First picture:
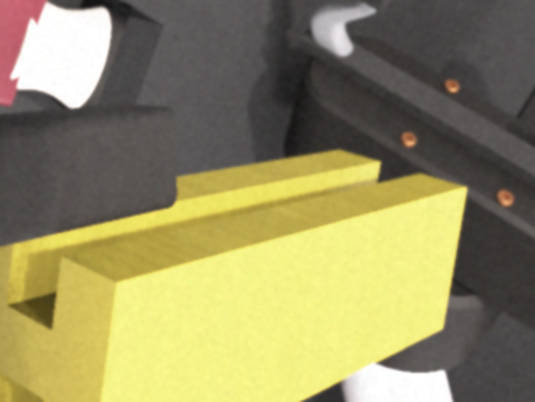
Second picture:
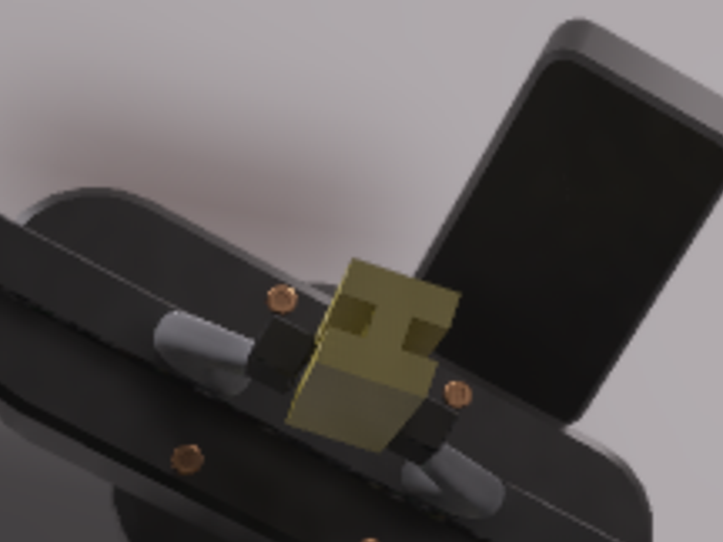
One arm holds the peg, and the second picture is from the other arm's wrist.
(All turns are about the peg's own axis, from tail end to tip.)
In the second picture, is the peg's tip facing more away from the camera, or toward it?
Toward

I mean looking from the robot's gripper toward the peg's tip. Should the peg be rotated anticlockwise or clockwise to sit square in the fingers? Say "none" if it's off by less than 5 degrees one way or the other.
Anticlockwise
